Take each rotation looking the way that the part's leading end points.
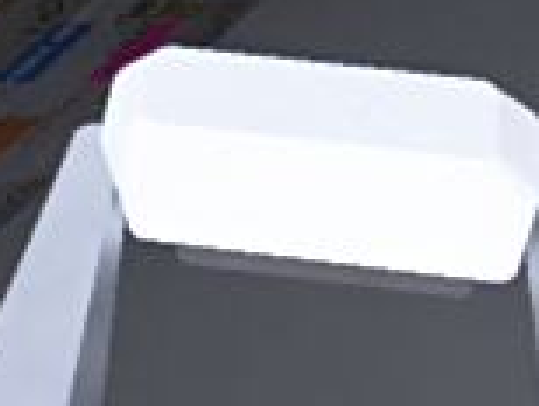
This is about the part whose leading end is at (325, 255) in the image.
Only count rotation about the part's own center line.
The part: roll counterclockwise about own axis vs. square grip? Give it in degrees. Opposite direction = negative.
-6.5
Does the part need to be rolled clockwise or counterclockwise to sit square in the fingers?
Counterclockwise
